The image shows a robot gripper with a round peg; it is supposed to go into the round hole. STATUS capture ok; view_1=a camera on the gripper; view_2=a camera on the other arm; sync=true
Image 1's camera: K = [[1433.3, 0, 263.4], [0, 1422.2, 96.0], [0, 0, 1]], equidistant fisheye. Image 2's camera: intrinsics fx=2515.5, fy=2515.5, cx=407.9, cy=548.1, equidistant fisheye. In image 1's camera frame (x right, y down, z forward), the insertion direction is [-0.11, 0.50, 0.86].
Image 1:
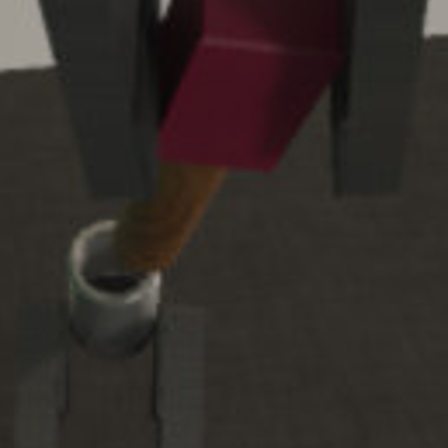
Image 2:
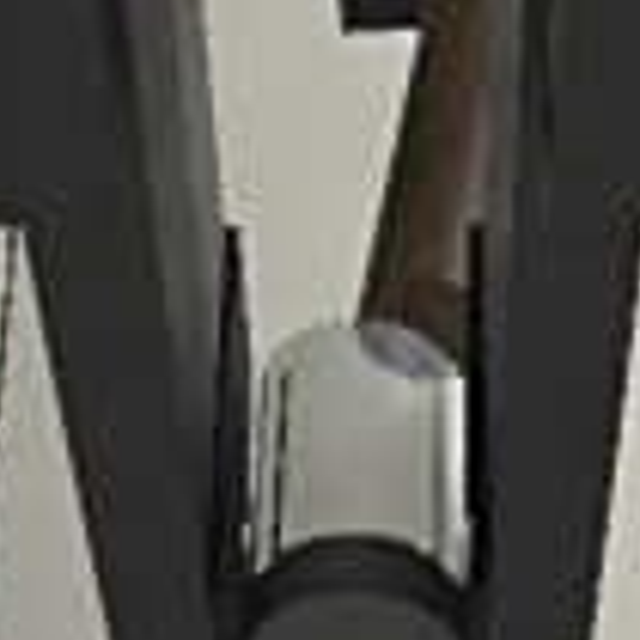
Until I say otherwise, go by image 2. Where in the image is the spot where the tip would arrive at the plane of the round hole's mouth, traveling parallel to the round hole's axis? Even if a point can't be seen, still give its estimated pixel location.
[426, 398]
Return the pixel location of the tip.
[425, 330]
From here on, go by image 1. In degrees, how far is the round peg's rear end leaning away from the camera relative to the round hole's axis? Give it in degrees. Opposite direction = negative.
-3.8
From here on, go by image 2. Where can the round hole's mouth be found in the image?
[360, 393]
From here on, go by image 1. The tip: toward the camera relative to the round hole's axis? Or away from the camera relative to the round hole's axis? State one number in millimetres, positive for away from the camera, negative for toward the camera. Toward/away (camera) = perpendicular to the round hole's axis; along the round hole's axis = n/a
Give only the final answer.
0
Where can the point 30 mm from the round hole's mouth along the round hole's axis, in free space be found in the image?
[117, 162]
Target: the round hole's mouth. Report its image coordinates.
[114, 261]
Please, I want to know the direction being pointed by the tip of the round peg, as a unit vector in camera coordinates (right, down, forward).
[-0.24, 0.43, 0.87]
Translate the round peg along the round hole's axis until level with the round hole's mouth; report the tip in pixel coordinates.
[144, 259]
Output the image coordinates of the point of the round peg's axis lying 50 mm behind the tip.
[226, 77]
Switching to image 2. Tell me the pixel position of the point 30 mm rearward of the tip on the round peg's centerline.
[477, 59]
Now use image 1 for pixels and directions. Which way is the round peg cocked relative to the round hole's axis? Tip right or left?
left
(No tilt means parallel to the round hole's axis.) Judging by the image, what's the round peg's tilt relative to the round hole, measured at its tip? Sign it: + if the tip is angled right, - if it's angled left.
-7.9°
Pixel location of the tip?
[146, 239]
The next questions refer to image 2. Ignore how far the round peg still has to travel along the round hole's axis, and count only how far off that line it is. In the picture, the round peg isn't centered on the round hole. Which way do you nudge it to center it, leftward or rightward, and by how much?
Leftward, 4 mm
